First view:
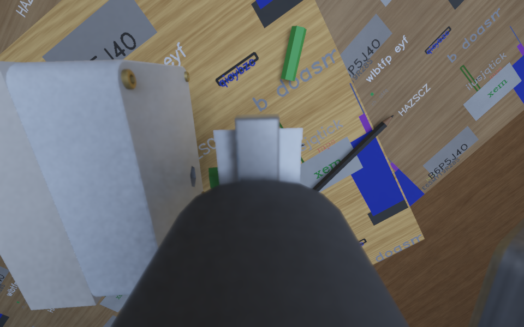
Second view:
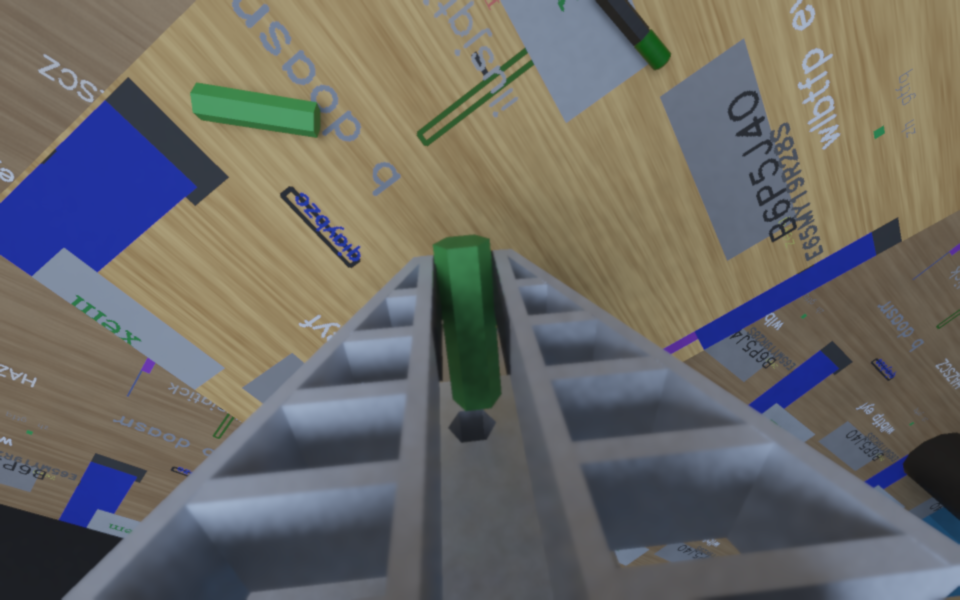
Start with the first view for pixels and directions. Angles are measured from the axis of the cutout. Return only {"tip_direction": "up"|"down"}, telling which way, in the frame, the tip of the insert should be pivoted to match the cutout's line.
{"tip_direction": "up"}

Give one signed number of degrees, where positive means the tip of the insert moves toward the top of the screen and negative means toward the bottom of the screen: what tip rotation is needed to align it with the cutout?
3

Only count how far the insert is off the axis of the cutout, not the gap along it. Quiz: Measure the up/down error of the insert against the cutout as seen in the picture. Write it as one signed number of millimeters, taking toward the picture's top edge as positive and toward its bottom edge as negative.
-1.6 mm

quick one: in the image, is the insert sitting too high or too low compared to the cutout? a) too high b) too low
b

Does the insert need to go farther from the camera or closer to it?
Closer to the camera, by 1.7 mm.

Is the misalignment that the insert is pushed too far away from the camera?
Yes

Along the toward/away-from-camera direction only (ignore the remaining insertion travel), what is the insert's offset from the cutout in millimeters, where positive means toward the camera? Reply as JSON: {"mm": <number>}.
{"mm": -1.7}

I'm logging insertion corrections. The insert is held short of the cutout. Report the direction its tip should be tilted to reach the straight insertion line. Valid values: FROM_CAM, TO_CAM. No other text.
FROM_CAM

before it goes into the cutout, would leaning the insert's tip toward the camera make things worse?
yes

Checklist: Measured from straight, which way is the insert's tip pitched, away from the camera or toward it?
The tip is pitched 6° toward the camera.
